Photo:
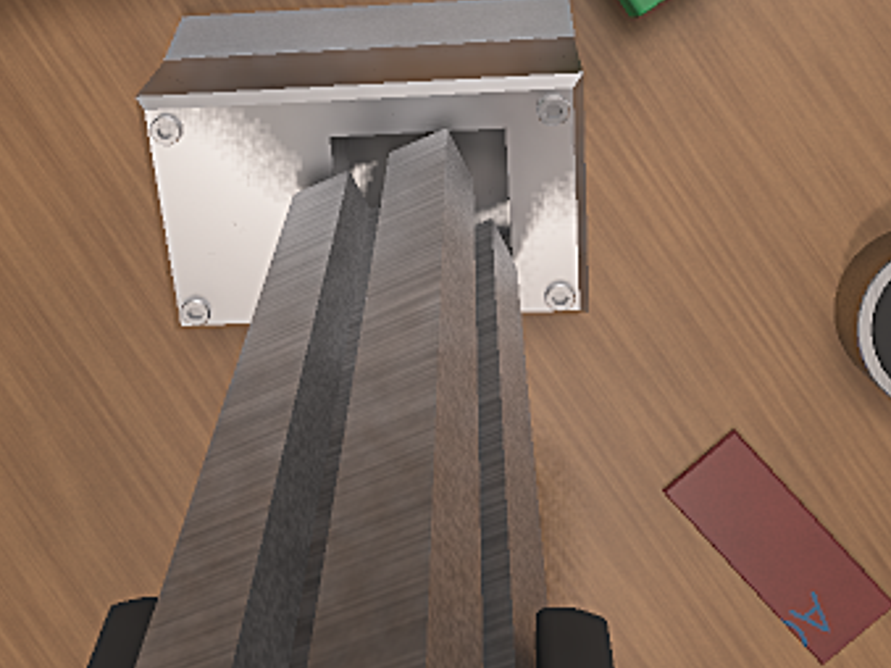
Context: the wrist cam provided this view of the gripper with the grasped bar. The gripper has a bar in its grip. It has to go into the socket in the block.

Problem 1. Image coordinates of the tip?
(406, 231)
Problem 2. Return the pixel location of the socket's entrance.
(423, 212)
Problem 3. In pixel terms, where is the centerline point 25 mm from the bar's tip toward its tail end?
(398, 302)
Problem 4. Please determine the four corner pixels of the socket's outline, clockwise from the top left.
(329, 137), (505, 128), (513, 284), (346, 291)
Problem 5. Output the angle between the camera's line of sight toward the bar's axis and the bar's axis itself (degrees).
27
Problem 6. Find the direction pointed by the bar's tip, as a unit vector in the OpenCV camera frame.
[0.03, -0.35, 0.94]
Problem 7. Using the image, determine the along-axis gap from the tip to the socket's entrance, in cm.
0.32
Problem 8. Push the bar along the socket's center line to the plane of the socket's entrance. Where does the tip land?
(407, 223)
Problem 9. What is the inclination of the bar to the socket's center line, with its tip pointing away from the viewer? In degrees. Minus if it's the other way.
1
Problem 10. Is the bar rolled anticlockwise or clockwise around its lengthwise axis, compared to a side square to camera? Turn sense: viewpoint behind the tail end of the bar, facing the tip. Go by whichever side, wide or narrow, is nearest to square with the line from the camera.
anticlockwise
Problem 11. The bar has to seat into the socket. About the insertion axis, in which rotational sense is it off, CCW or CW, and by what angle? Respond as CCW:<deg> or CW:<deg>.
CCW:21
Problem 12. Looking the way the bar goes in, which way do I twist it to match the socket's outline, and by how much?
Clockwise, 21°
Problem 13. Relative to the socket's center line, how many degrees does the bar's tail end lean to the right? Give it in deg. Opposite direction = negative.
1
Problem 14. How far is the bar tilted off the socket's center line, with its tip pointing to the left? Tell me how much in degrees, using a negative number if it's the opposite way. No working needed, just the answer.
1
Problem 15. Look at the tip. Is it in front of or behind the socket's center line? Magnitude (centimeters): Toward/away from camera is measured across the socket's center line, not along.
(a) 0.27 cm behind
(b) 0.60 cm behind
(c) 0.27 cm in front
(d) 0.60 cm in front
a
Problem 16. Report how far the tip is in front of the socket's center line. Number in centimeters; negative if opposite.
-0.27
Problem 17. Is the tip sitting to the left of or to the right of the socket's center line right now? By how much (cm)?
0.27 cm left
